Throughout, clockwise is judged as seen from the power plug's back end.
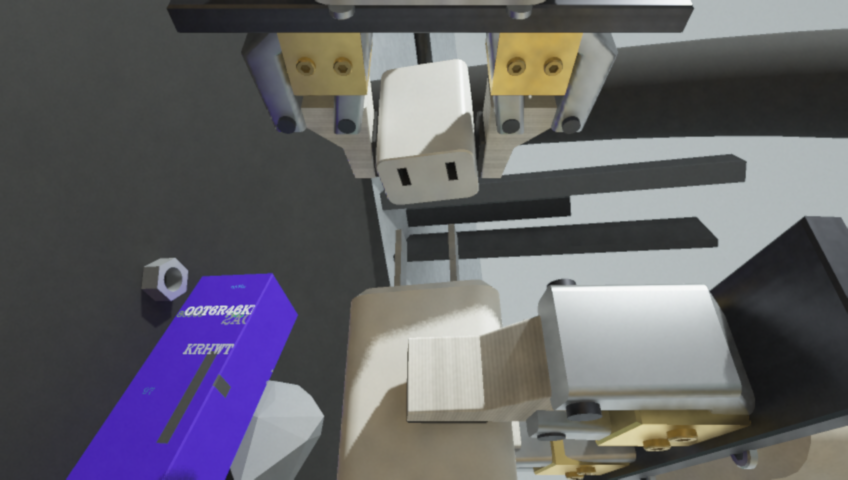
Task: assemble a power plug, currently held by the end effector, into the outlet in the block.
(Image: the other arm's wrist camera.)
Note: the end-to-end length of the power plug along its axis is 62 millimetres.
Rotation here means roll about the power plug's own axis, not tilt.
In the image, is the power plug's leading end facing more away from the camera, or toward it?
away
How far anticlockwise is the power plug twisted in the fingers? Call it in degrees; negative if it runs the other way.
14
